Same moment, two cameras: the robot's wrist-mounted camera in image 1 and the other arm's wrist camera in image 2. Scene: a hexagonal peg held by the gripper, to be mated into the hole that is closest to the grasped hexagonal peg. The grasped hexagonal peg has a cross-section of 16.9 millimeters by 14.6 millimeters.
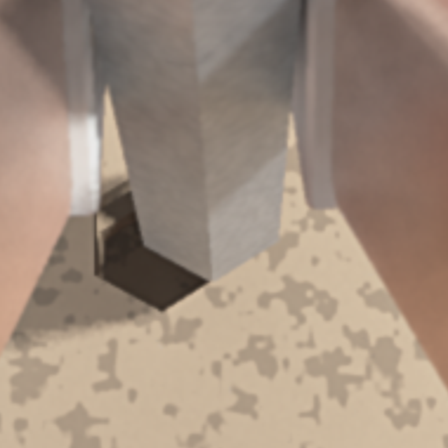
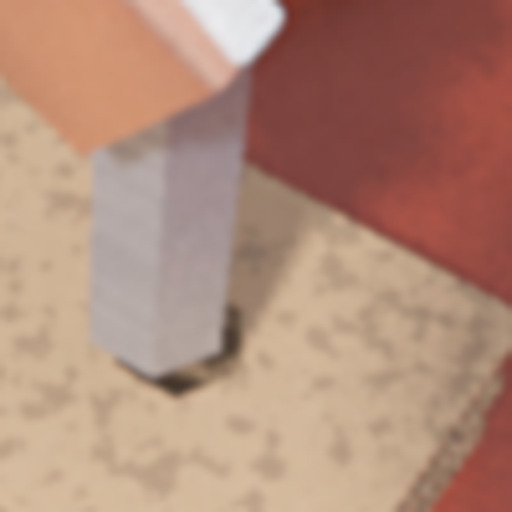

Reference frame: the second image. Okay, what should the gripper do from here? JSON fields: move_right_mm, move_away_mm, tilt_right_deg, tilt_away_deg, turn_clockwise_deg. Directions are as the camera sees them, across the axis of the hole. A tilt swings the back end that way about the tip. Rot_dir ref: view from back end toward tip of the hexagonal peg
{"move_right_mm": 2.9, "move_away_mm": 5.0, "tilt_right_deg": 0, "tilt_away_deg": -2, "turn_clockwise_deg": 0}
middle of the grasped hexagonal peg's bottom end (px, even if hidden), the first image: (210, 207)
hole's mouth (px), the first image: (160, 234)
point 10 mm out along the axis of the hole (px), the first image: (158, 210)
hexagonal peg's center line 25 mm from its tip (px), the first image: (205, 137)
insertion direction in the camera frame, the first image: [0.02, 0.49, 0.87]
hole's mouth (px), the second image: (180, 337)
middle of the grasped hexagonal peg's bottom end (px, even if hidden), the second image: (156, 321)
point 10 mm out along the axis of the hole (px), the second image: (184, 290)
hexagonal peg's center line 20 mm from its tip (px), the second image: (163, 209)
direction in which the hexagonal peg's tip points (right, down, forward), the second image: [-0.01, 0.47, 0.88]
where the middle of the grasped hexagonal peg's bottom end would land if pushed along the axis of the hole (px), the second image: (153, 370)
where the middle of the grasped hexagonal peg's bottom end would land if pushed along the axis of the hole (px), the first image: (209, 233)
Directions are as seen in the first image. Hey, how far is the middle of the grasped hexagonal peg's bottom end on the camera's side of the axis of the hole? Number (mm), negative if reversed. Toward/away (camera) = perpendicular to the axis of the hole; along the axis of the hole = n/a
-0.1
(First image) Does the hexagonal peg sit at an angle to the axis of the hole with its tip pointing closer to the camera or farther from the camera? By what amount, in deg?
1 degree farther
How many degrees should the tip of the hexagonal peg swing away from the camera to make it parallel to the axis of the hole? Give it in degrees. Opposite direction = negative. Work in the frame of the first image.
-1
